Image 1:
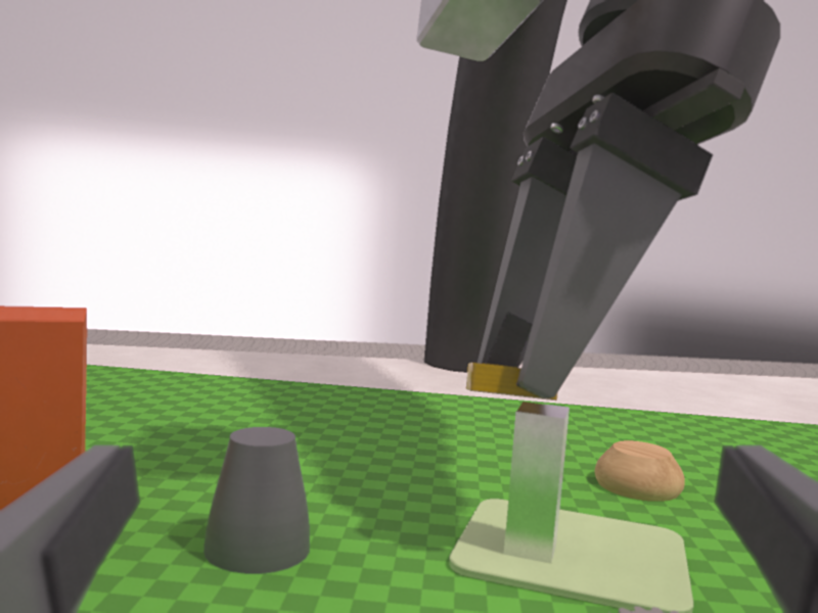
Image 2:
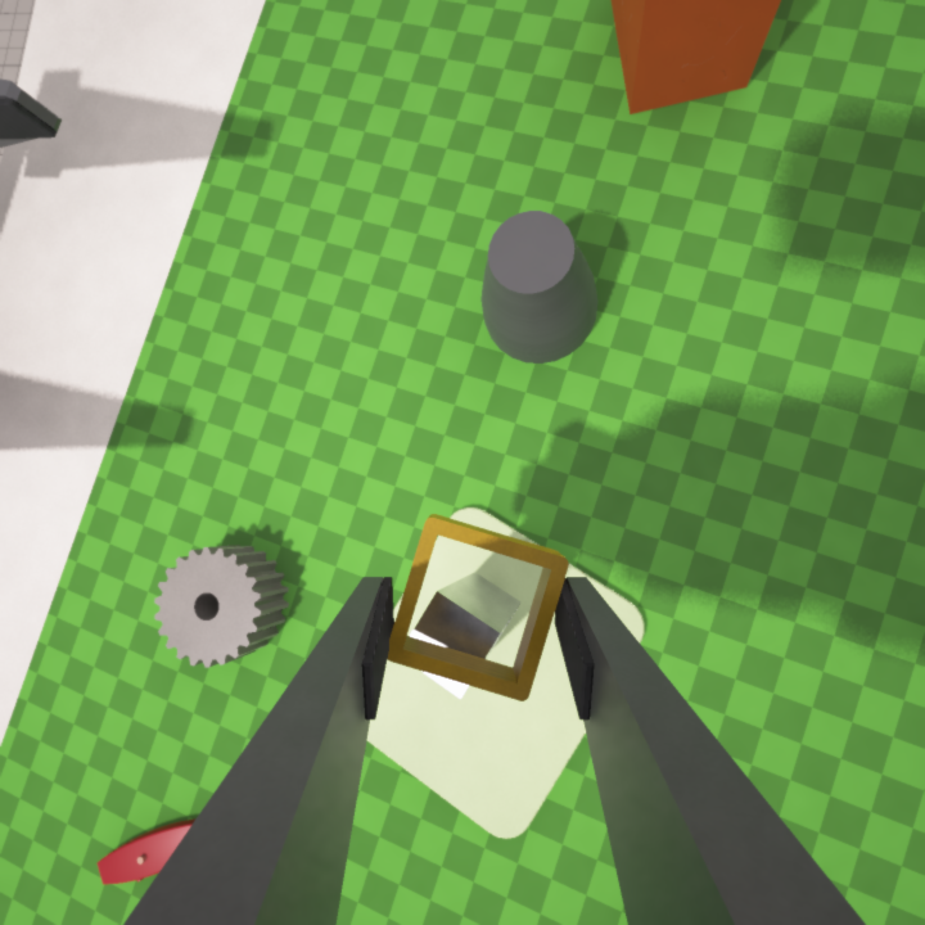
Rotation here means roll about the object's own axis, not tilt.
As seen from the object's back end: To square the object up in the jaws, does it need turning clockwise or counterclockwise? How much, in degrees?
16.9 degrees counterclockwise
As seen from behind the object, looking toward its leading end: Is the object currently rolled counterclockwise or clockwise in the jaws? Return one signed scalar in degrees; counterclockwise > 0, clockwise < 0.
-16.9
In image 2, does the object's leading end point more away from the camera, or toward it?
Away
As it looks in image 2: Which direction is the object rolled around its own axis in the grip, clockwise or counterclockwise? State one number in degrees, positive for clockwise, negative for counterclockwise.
16.9
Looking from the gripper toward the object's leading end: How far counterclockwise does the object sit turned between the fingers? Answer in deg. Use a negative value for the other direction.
-16.9
